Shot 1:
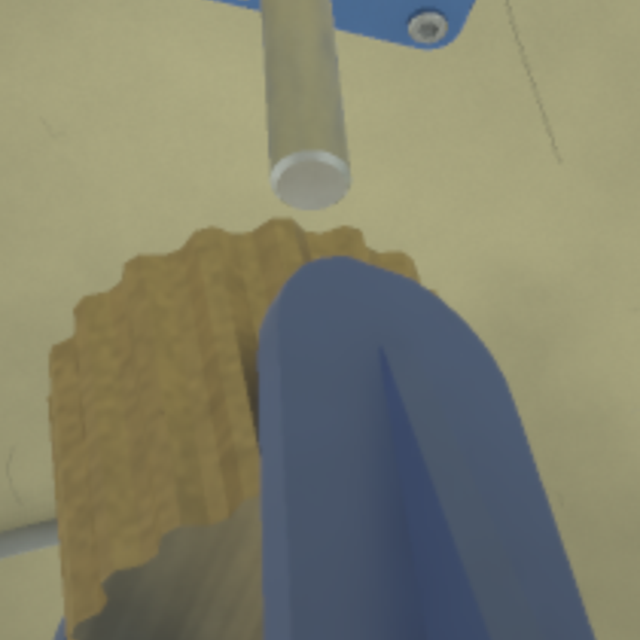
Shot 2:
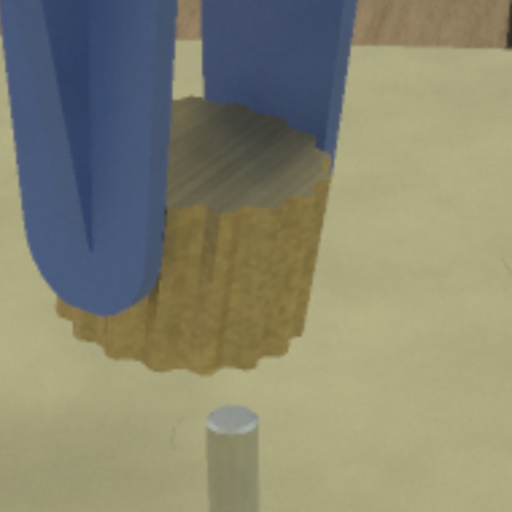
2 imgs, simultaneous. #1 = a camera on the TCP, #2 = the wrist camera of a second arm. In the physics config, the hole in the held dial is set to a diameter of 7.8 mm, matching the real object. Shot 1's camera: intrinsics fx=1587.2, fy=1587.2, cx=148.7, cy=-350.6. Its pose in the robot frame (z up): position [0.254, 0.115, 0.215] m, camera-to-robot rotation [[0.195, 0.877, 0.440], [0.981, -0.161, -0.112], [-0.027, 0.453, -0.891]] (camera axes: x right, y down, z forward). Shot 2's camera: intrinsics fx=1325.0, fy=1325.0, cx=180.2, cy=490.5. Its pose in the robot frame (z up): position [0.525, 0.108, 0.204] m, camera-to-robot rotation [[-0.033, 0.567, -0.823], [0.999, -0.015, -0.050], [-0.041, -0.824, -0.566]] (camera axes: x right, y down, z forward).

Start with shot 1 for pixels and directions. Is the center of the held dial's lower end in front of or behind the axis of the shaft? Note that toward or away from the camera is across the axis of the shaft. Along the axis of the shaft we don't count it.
Behind
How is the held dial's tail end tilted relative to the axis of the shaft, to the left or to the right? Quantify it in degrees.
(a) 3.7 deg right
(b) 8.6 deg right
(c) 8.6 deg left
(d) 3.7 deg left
b
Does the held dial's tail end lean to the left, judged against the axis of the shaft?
No
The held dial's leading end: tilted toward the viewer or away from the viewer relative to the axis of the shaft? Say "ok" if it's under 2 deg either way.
Toward
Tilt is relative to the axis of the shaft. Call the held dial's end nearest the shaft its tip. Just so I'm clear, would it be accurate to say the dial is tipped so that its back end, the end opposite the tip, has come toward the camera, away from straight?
No
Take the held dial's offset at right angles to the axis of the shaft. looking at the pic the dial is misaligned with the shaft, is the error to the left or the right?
to the left
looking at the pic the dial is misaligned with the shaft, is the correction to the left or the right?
to the right
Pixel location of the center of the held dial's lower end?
(247, 361)
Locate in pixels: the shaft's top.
(311, 185)
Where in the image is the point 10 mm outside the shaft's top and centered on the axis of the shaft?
(318, 272)
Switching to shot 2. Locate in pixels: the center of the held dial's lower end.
(180, 305)
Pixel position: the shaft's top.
(232, 416)
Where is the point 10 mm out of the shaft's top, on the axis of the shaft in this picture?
(230, 354)
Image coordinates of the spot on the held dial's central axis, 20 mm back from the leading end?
(196, 165)
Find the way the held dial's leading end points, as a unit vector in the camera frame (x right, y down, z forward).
[-0.10, 0.78, 0.62]
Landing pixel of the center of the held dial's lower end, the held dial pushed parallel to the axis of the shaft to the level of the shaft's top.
(185, 419)
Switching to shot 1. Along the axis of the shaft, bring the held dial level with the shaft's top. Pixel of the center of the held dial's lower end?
(242, 198)
